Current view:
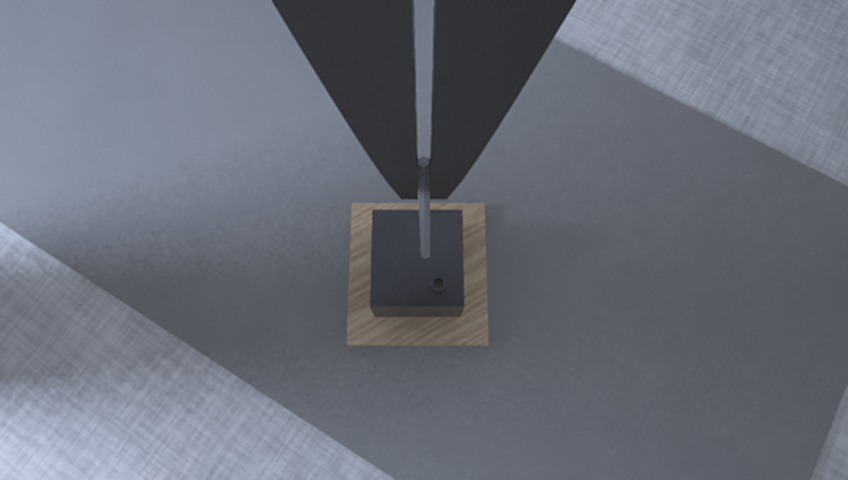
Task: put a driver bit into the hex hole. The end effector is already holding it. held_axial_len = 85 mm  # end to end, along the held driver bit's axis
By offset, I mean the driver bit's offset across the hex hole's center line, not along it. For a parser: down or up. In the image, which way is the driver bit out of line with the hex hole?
up
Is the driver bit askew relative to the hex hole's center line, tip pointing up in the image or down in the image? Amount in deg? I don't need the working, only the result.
5° down
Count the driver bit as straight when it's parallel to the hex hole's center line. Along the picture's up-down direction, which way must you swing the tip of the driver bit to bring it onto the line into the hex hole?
Upward
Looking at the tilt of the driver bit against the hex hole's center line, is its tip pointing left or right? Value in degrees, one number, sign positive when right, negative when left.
0
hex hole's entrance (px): (438, 282)
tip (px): (425, 254)
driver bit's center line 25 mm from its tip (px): (425, 233)
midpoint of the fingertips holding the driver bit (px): (423, 186)
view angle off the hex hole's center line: 12°
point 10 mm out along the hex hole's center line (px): (438, 278)
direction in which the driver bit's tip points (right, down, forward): [0.01, 0.35, 0.94]
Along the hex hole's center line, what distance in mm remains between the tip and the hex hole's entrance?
Unclear when looking along the axis: roughly 26 to 57 mm. A side view would settle it.
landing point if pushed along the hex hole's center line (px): (425, 274)
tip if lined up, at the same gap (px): (440, 264)
